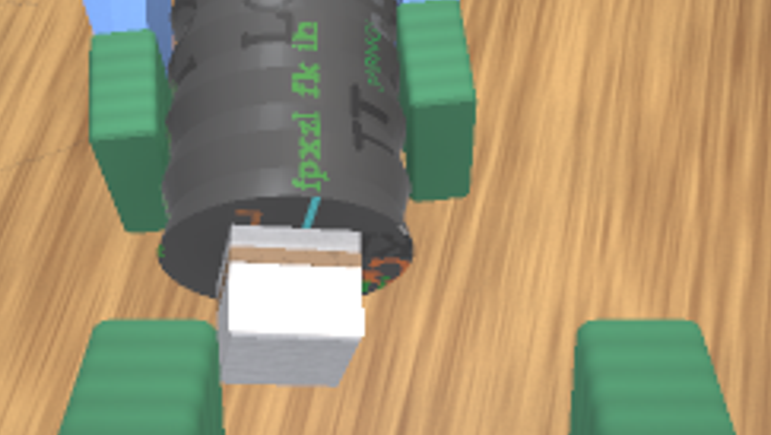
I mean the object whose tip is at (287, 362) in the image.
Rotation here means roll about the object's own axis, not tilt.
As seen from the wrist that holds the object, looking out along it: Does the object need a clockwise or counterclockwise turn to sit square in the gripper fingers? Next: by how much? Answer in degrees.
clockwise, 13°

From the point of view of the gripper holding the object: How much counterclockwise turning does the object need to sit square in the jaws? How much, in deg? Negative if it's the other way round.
-13
